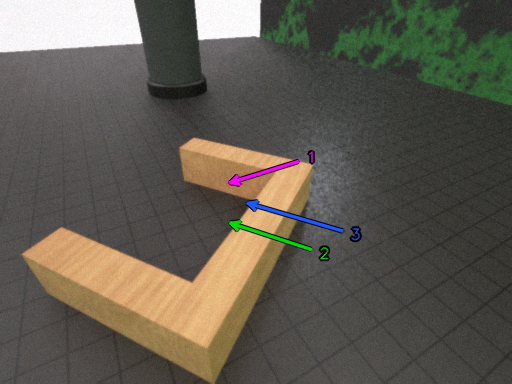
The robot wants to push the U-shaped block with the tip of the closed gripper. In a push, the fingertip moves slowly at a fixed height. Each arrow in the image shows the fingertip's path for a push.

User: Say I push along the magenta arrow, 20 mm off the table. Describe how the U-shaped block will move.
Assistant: It slides, and turns counterclockwise by about 15° (seen from above).
